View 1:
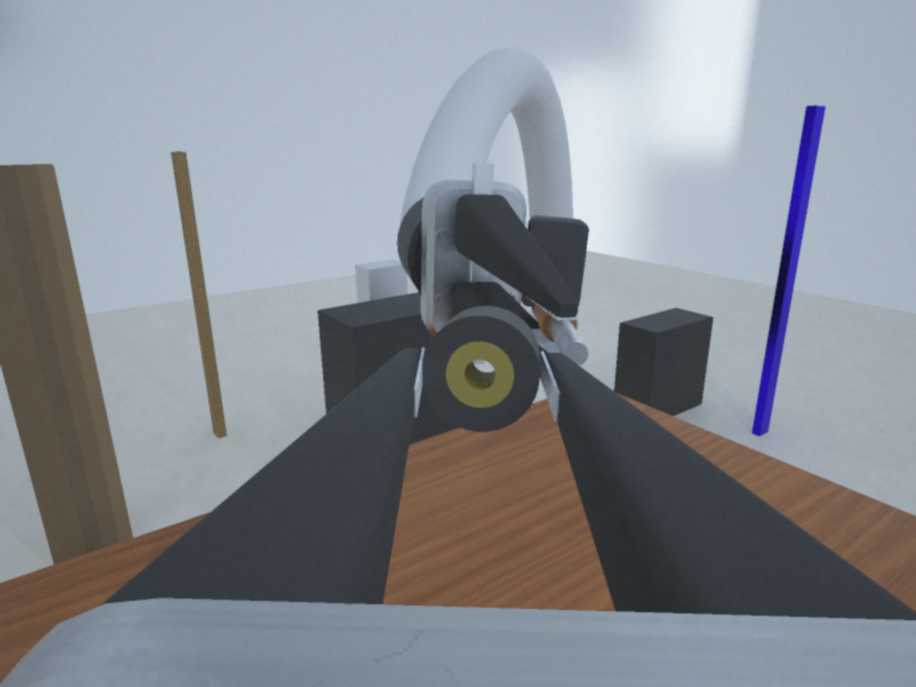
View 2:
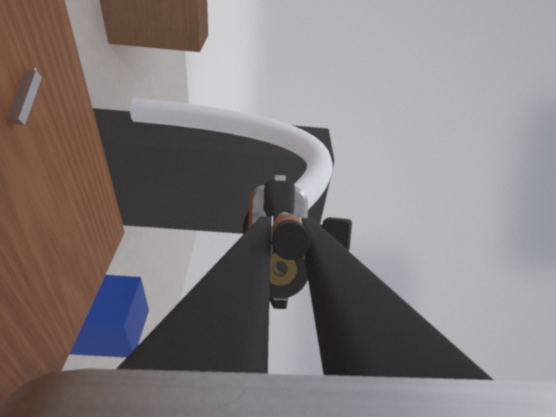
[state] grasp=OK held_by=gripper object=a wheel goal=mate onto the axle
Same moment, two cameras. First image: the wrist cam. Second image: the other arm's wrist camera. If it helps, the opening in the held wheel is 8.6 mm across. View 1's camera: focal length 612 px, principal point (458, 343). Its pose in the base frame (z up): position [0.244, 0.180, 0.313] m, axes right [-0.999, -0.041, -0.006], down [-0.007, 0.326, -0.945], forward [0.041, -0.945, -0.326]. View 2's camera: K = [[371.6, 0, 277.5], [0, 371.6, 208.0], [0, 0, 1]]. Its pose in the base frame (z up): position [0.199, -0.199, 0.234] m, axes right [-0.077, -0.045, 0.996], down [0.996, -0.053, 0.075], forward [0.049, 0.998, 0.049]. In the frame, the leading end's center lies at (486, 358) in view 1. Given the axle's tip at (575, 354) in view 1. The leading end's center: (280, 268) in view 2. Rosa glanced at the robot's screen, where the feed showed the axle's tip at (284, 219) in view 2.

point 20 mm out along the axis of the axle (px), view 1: (588, 377)
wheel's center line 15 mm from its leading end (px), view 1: (481, 370)
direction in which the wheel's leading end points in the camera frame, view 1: [0.14, -0.19, 0.97]
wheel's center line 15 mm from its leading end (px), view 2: (282, 266)
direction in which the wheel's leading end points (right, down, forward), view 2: [-0.08, -0.06, -0.99]
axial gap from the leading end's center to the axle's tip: 3.6 mm
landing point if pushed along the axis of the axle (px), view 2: (280, 270)
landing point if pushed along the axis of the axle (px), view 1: (486, 354)

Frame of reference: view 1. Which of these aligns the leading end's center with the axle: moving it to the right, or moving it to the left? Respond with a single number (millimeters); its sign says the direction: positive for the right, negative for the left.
26.3

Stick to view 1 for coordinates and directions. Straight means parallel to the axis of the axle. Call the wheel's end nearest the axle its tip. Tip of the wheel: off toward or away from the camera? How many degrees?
Away, 9°

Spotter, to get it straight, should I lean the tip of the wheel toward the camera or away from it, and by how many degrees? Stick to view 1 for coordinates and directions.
Toward the camera, 9°

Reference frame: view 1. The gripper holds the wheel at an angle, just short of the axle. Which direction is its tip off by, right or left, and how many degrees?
Right, 5 degrees
